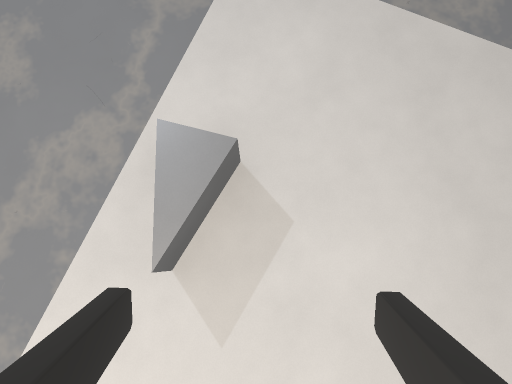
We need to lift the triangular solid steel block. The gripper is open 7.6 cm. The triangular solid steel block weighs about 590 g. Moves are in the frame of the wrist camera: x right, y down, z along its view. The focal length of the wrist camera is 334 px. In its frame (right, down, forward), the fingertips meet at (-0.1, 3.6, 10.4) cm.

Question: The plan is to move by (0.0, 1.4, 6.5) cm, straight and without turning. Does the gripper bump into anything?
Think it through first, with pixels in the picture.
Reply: Path of the gripper's tip: (253, 308) to (253, 290)
Height above the table: 10.3 cm to 3.6 cm
Nothing is in the way.
Answer: No.
